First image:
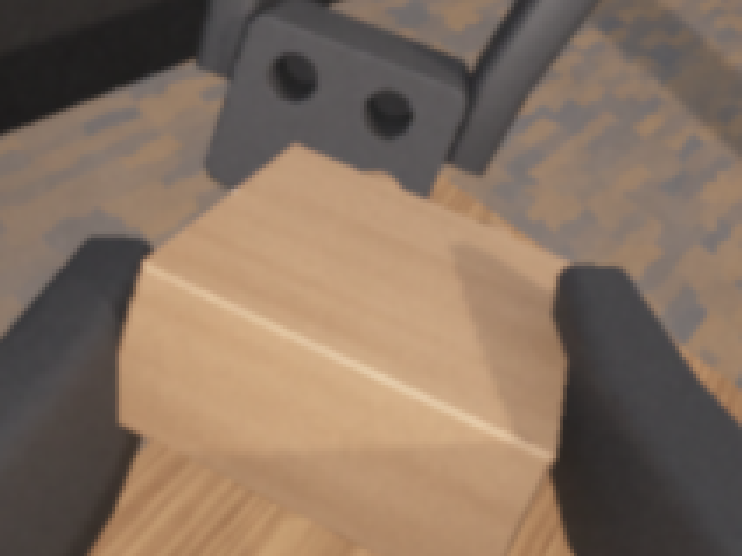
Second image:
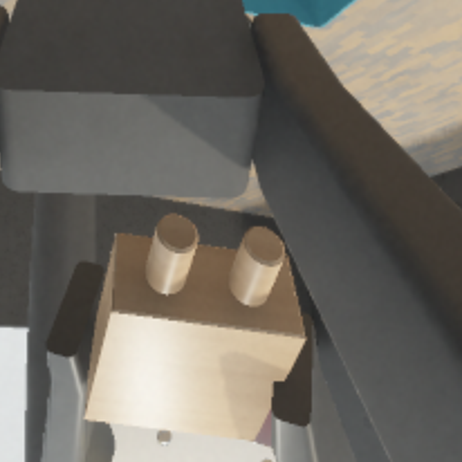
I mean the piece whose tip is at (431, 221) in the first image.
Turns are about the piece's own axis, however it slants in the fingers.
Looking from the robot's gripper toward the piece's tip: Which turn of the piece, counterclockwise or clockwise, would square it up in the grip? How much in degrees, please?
counterclockwise, 16 degrees
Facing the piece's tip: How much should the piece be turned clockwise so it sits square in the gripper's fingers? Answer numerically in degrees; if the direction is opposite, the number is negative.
16
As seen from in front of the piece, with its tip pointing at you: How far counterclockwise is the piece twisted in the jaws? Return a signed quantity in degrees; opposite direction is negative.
16
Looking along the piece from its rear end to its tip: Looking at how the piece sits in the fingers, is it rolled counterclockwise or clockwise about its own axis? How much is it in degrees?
clockwise, 16 degrees
